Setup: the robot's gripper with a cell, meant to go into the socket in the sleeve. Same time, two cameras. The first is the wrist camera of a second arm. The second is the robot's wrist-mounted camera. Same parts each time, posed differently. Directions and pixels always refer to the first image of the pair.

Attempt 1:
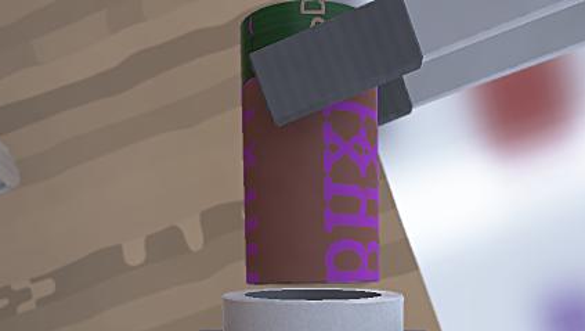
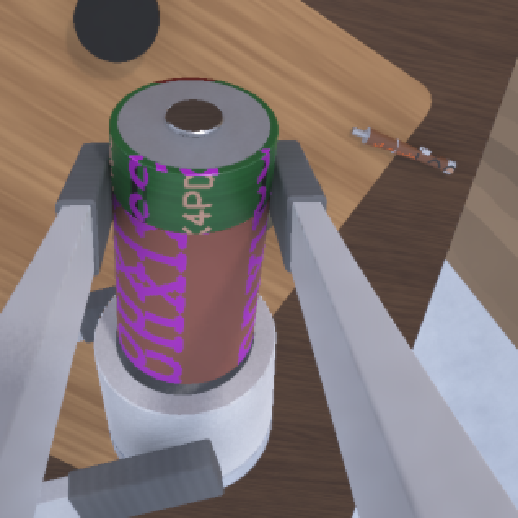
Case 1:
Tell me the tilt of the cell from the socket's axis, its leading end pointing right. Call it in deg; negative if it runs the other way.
1
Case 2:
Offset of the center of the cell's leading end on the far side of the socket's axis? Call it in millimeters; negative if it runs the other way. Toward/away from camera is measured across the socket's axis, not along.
0.3
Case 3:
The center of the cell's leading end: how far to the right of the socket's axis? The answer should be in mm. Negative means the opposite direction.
0.0

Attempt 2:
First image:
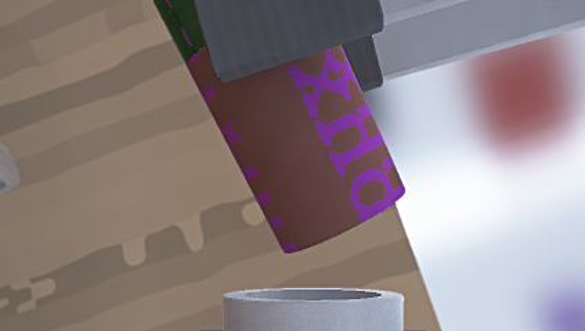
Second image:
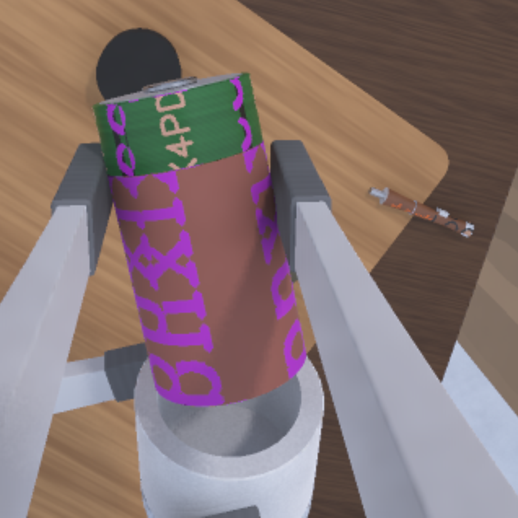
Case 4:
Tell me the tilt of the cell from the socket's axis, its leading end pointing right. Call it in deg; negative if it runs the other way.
27
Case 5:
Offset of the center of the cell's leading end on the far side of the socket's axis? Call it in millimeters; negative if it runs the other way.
-1.0
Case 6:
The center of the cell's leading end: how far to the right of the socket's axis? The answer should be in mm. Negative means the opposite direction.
7.6

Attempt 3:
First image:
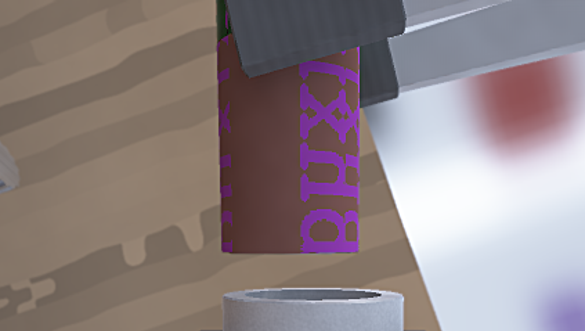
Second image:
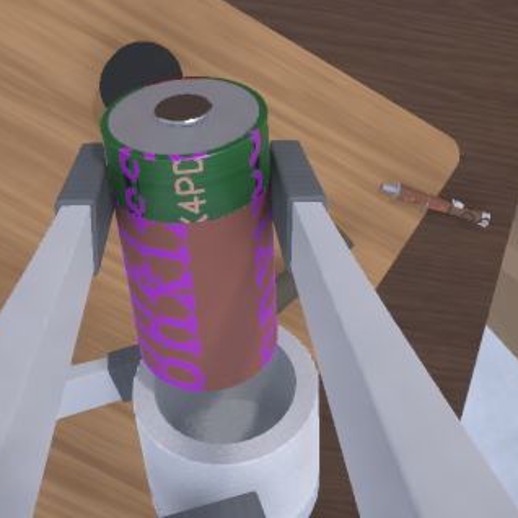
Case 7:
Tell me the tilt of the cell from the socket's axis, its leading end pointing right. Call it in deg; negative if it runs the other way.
0
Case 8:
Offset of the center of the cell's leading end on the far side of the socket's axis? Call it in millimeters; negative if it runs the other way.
-2.3
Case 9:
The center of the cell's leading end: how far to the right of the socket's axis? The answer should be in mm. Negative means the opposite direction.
-5.4
